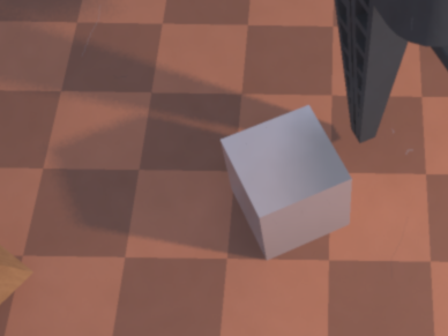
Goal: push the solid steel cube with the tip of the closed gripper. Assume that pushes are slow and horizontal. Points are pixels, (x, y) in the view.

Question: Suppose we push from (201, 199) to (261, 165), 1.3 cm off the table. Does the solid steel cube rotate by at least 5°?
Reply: Yes.
